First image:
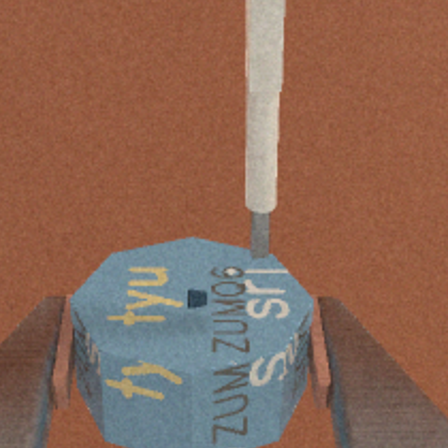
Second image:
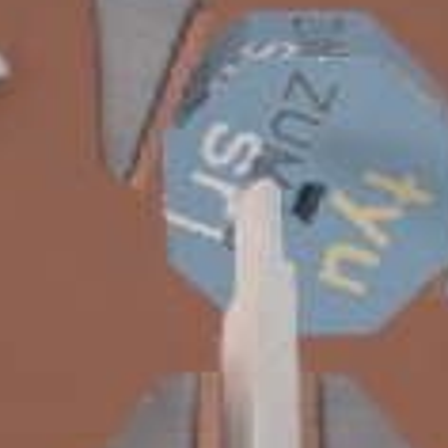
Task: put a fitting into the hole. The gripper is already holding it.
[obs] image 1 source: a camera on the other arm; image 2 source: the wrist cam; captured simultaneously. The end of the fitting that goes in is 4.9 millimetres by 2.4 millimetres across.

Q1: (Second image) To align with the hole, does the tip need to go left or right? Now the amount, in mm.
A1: 5 mm right
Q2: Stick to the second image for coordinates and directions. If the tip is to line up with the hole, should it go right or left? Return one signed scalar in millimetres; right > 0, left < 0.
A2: +5
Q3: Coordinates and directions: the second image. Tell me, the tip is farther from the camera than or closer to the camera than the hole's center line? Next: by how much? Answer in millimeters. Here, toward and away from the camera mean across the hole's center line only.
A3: 8 mm closer
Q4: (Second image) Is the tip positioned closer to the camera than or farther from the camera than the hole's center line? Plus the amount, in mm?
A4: 8 mm closer
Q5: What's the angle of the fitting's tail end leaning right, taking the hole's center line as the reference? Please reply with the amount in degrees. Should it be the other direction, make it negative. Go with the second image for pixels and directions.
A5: -3
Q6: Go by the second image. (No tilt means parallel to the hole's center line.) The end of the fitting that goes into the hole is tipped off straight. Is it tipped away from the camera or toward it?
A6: toward
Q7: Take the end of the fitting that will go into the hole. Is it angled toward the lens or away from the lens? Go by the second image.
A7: Toward the lens
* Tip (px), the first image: (259, 252)
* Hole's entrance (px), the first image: (197, 297)
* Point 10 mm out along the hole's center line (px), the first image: (197, 236)
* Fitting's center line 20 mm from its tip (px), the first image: (262, 101)
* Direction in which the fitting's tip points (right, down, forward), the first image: [-0.01, 0.88, 0.48]
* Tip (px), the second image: (258, 173)
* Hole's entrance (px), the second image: (307, 202)
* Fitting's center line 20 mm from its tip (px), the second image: (258, 280)
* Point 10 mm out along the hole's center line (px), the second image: (314, 239)
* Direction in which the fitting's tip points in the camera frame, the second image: [-0.05, -0.63, 0.77]
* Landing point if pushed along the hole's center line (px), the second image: (254, 136)
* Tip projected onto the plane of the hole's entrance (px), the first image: (256, 317)
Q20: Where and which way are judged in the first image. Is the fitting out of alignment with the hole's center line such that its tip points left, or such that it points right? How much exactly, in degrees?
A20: 1° right
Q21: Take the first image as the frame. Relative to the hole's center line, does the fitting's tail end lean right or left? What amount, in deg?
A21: 1° left
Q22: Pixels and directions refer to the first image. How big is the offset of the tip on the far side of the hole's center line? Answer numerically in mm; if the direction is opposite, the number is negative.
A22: -4
